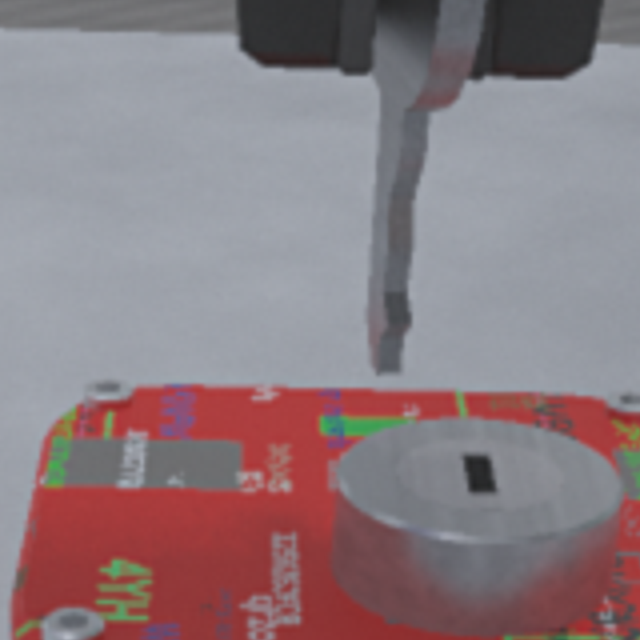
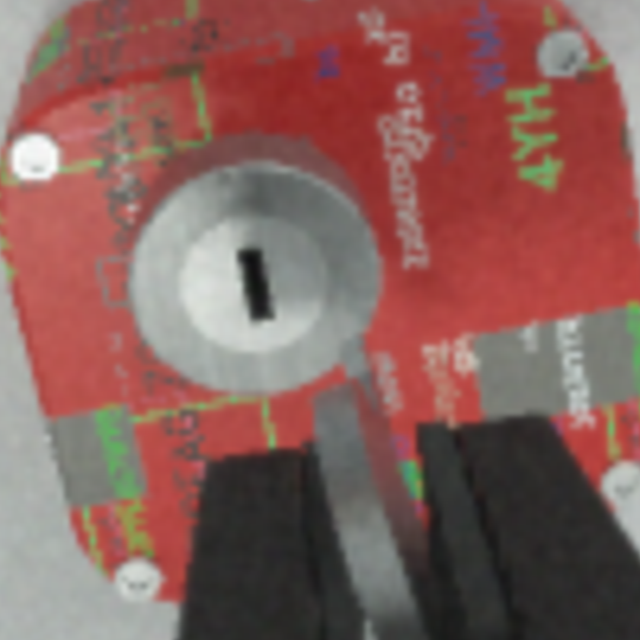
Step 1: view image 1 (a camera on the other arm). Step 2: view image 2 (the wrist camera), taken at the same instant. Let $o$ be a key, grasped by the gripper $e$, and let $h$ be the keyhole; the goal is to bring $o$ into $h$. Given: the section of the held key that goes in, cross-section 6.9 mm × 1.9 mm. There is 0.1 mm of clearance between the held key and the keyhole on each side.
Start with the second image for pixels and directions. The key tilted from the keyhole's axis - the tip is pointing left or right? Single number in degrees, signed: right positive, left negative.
0.0
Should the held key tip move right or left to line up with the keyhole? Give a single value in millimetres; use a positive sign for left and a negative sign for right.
7.6
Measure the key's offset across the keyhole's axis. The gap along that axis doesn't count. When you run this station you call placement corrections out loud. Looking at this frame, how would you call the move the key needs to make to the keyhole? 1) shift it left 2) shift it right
1
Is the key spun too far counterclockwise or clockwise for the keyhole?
Counterclockwise
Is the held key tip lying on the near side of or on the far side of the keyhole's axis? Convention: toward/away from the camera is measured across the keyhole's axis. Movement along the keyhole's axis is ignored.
far side
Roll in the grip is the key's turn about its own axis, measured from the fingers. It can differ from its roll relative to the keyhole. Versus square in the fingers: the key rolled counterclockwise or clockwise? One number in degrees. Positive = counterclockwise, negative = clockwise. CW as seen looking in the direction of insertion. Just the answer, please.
13.9
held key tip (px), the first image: (385, 369)
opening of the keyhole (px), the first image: (479, 474)
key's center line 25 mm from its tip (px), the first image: (409, 35)
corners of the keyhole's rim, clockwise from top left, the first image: (461, 454), (489, 455), (498, 494), (469, 494)
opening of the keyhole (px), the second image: (255, 284)
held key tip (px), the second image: (355, 348)
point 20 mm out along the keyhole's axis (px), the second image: (265, 396)
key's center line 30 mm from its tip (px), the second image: (398, 554)
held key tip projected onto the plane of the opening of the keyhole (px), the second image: (348, 313)
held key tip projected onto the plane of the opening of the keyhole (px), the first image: (380, 447)
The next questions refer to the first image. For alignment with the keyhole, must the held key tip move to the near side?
yes
